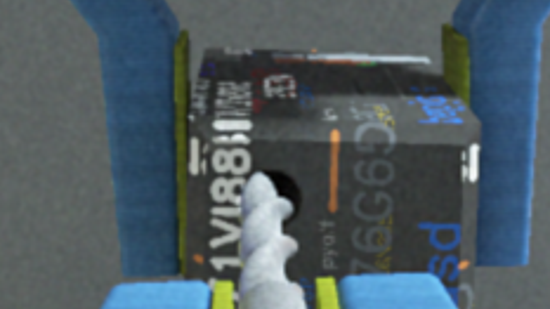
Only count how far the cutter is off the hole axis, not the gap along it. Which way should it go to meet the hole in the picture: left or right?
Right
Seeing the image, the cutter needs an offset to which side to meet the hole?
The right
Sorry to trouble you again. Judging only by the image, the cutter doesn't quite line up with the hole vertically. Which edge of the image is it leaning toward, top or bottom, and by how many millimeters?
Top, 1 mm
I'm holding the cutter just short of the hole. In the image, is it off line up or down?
up
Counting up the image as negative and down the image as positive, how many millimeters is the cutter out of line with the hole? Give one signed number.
-1 mm
